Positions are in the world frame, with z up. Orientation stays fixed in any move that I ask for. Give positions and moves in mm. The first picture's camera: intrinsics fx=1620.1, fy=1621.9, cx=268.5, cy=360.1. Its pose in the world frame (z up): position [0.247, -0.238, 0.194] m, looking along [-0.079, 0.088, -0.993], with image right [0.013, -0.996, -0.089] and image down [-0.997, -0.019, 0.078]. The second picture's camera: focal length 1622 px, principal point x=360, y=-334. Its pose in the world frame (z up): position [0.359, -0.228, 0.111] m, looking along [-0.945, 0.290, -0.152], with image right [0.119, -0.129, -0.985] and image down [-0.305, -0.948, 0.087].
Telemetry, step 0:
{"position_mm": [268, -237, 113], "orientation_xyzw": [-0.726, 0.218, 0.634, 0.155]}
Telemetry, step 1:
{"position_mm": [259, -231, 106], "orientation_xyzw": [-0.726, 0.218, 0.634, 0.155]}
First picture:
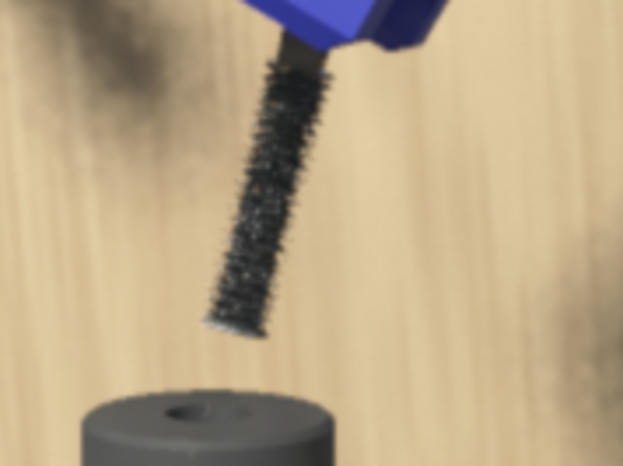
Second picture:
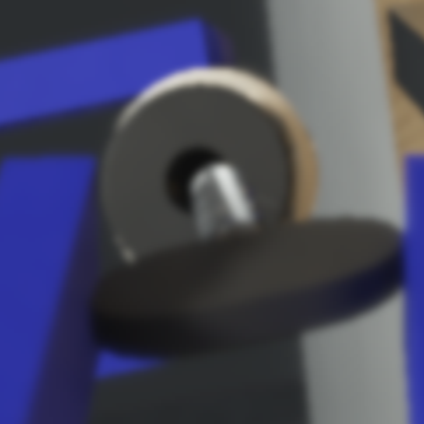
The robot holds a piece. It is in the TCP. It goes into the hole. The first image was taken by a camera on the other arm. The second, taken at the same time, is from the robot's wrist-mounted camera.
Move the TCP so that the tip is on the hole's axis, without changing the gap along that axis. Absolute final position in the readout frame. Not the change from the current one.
[259, -230, 108]
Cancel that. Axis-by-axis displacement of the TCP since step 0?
[-9, 6, -7]
